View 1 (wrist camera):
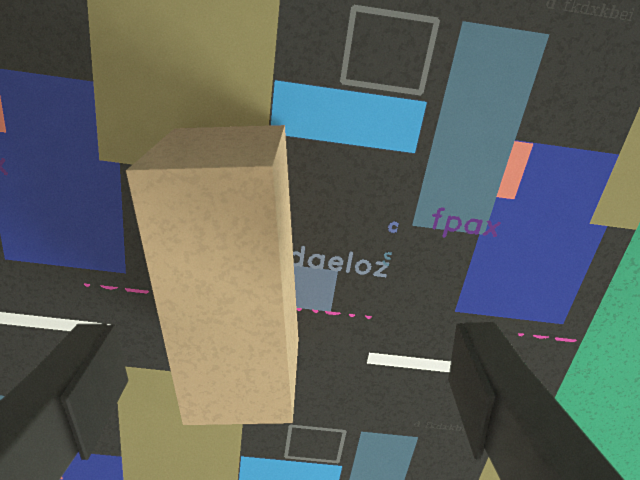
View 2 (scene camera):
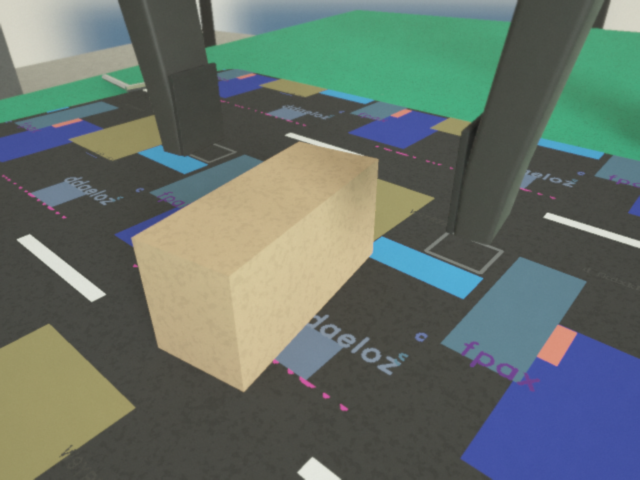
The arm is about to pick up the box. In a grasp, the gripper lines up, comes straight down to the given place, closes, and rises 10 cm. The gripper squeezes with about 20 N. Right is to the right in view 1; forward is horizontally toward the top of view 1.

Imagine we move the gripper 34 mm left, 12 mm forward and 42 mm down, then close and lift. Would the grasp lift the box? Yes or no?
Yes
